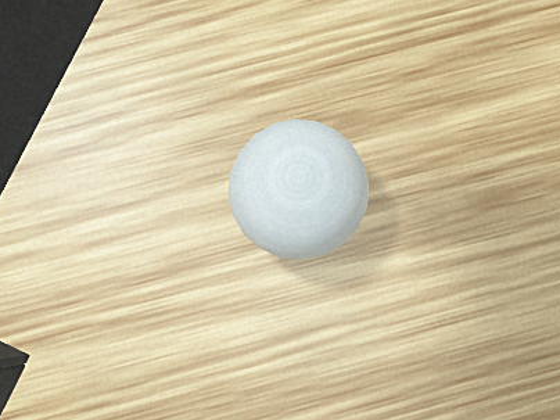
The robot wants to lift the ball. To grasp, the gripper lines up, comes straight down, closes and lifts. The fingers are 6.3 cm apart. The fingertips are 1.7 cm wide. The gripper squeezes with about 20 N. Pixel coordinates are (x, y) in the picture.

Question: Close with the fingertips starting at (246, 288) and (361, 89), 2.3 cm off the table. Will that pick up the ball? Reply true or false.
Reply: true
